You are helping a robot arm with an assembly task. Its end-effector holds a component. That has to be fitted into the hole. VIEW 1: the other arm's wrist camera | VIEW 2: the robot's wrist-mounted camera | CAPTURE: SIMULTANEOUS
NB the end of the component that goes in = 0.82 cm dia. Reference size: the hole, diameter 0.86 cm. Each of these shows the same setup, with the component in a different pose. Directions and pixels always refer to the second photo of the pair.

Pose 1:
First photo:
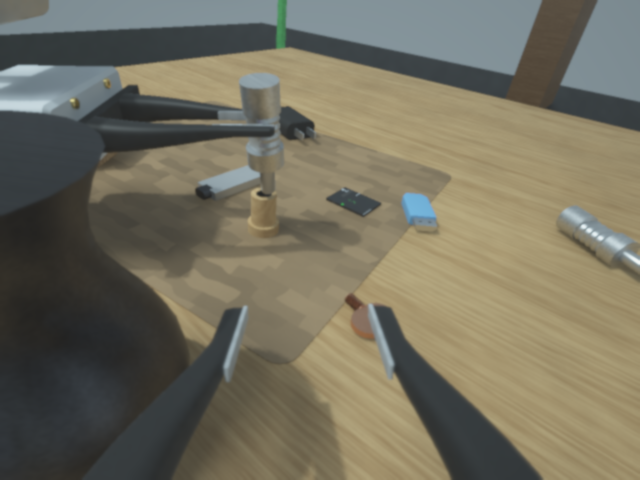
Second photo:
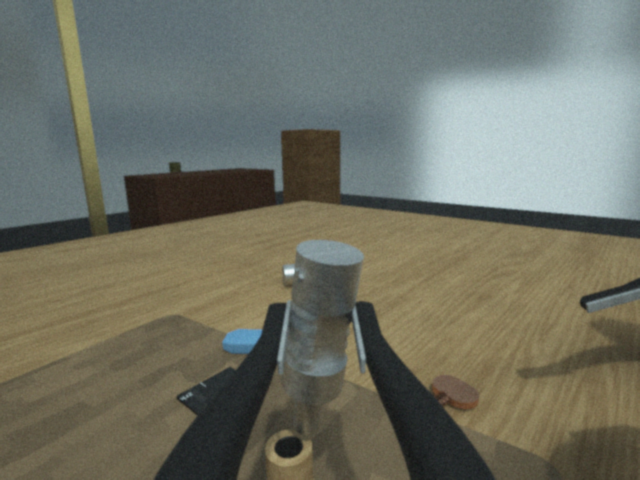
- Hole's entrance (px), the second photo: [288, 446]
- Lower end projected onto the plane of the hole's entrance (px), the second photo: [305, 439]

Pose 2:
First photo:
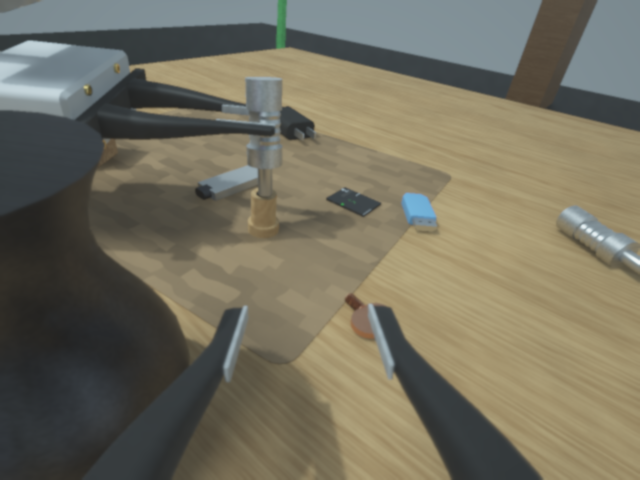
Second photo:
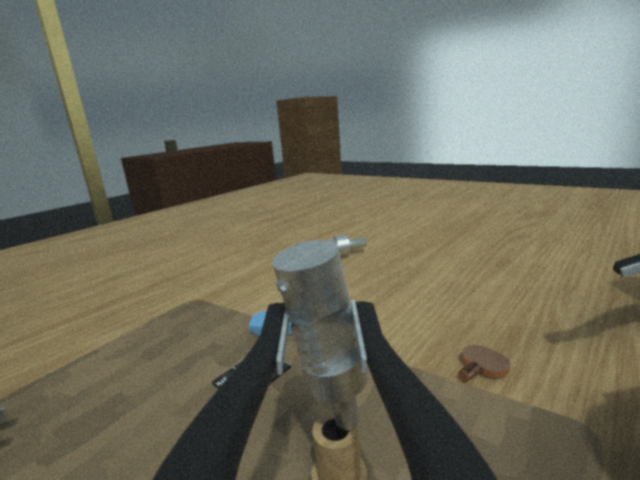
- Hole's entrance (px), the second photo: [335, 429]
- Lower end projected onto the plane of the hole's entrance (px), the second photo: [349, 425]

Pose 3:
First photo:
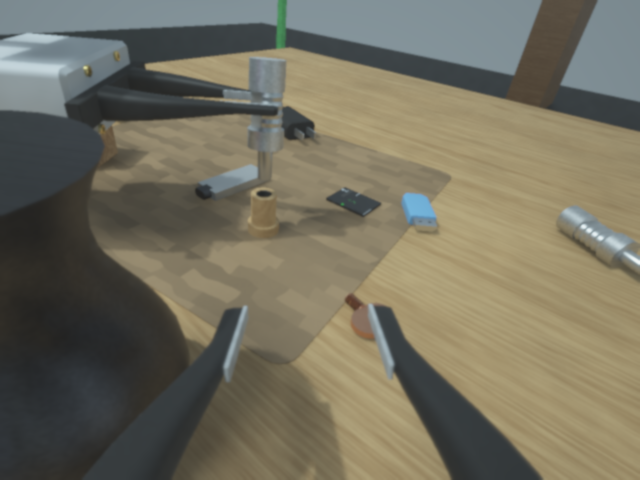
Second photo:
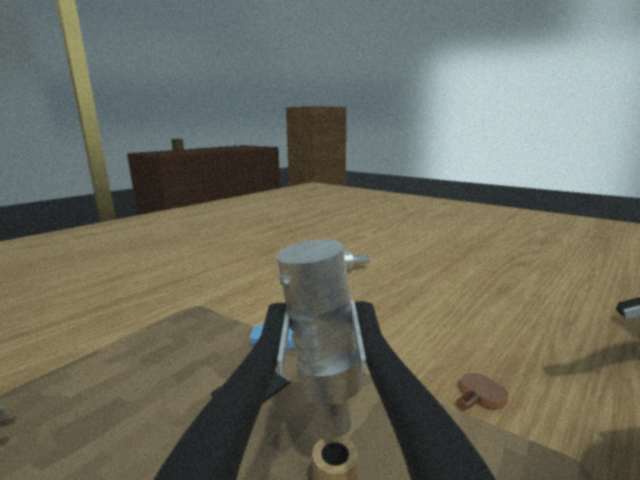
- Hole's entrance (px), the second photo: [335, 453]
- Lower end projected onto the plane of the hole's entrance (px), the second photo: [339, 452]
